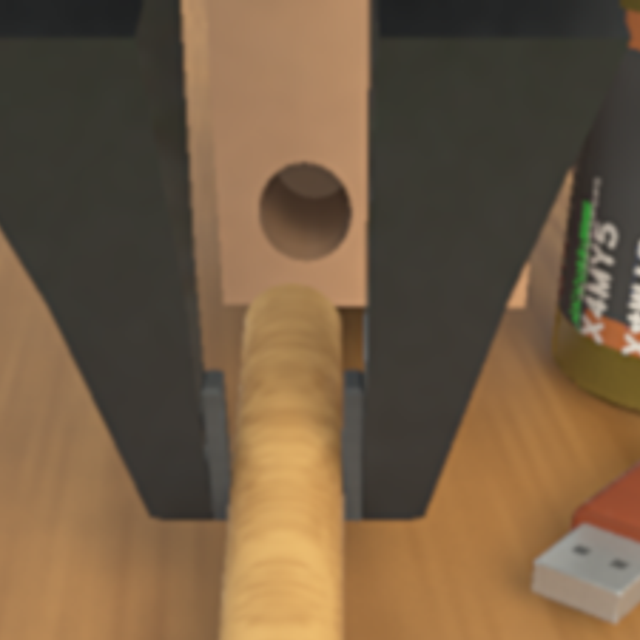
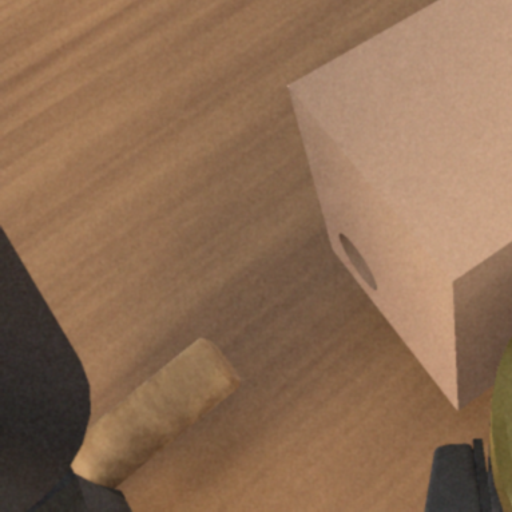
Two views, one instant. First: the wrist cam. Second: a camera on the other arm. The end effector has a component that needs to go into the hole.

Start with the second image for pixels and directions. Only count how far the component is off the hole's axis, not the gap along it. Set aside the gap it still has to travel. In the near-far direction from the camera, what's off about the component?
It's too far from the camera.
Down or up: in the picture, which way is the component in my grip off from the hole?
down
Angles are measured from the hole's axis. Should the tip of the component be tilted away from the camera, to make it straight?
Yes
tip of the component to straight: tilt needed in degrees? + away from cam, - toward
+8.8°
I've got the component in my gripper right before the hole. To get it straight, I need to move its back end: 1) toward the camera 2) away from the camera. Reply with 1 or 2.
1
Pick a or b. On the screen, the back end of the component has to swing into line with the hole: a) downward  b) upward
b
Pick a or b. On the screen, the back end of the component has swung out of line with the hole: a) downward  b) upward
a
